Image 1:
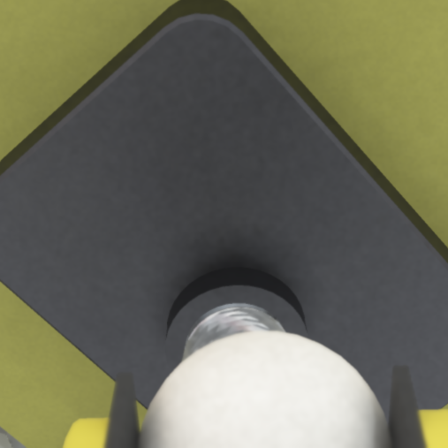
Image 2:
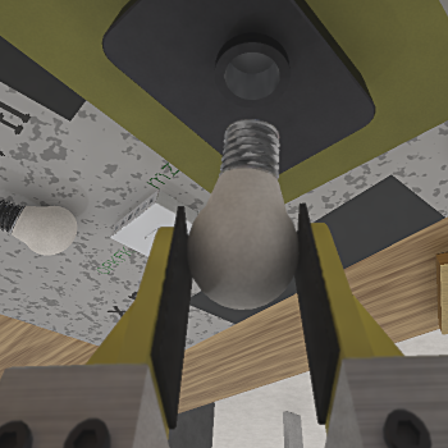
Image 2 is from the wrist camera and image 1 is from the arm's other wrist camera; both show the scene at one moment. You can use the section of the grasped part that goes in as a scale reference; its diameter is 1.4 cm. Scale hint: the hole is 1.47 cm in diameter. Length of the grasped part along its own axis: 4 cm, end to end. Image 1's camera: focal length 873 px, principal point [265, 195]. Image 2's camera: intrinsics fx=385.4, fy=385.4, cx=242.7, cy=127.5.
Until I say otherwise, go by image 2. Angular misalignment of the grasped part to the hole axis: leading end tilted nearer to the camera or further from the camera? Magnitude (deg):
14° nearer

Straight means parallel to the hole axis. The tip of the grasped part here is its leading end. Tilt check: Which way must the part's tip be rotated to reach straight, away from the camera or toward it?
The tip must be rotated 14° away from the camera.

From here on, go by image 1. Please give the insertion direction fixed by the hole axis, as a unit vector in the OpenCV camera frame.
[-0.06, -0.38, 0.92]

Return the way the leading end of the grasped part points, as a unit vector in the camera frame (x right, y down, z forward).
[-0.12, -0.13, 0.98]

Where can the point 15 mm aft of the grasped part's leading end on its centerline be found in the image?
[249, 403]

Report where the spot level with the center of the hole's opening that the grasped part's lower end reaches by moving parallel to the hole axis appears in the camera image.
[235, 301]

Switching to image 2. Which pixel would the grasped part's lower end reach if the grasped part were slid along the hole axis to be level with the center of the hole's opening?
[252, 100]

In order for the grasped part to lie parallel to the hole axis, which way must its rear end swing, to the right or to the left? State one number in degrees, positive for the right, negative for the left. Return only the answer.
4

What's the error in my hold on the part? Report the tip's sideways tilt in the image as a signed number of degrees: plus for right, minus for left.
4°

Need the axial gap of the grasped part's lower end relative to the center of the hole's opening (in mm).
14.6

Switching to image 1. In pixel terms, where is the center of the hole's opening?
[237, 349]

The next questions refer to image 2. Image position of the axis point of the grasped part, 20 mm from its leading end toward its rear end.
[246, 208]

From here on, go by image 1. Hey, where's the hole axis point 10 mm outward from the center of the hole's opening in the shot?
[239, 390]

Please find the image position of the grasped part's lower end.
[237, 358]

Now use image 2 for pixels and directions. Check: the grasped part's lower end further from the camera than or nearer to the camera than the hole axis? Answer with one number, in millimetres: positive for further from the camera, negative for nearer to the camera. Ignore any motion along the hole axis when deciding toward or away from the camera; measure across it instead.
7.7

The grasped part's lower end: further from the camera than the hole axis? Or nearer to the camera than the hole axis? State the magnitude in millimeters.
7.7 mm further

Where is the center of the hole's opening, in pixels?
[252, 77]

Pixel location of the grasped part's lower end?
[252, 134]

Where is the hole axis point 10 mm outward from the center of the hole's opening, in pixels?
[252, 98]

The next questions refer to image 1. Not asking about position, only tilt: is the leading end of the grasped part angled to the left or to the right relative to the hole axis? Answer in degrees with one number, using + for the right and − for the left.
-4
